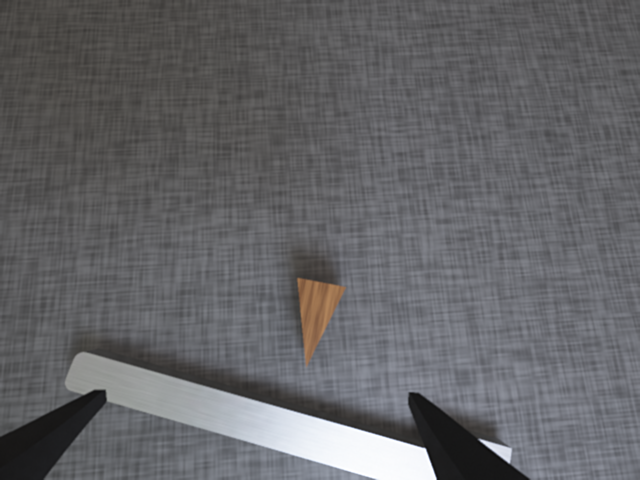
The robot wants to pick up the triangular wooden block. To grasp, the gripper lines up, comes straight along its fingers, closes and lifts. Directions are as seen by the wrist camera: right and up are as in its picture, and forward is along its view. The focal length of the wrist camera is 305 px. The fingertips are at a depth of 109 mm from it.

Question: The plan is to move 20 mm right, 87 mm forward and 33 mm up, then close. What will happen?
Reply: It slips out of the fingers as they lift.
